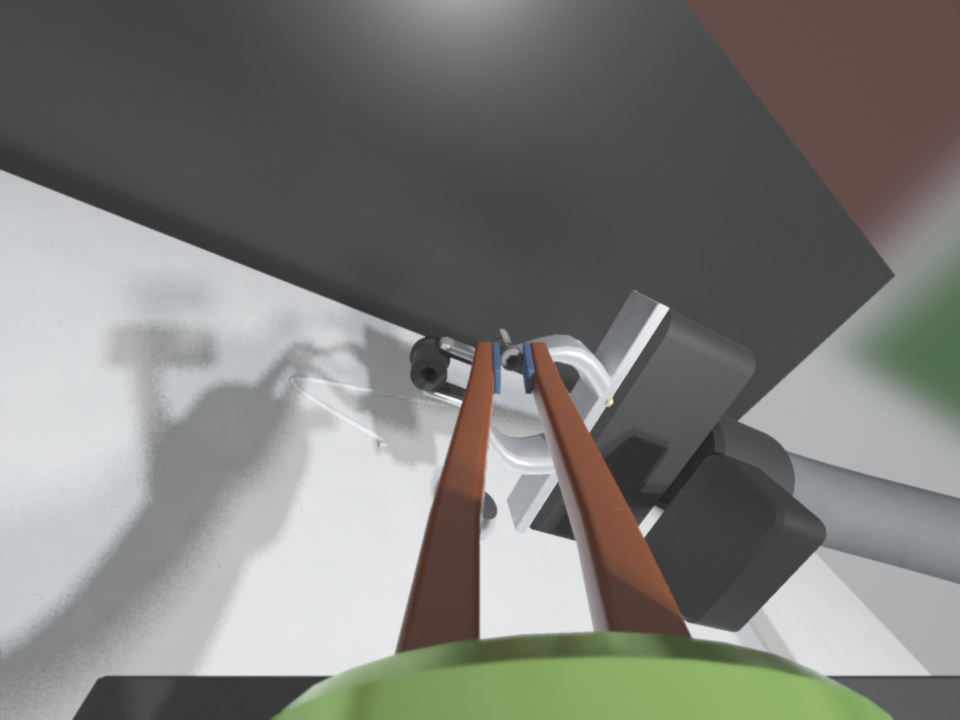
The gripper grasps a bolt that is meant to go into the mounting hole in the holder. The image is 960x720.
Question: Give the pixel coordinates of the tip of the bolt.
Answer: (501, 335)

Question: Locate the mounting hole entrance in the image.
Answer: (428, 375)

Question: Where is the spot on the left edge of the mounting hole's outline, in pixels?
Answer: (421, 376)

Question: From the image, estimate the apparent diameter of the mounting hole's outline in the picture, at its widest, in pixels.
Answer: 15 px

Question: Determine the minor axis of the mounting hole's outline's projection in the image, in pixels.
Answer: 14 px

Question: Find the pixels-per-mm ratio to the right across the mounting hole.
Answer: 2.5

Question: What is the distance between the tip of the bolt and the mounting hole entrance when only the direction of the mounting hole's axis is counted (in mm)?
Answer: 2.7 mm

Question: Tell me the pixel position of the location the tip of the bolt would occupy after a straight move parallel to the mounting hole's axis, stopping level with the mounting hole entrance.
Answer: (500, 332)

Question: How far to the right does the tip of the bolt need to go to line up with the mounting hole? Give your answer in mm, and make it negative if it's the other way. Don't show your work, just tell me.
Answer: -30.1

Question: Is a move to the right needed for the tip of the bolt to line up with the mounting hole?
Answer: no

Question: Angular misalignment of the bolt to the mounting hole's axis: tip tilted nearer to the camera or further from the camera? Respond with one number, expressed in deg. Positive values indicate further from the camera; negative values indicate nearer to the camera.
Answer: 0

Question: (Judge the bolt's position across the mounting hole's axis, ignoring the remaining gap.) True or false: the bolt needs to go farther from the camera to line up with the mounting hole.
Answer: True

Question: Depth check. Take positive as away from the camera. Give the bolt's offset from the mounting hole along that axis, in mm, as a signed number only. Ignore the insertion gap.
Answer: -13.7
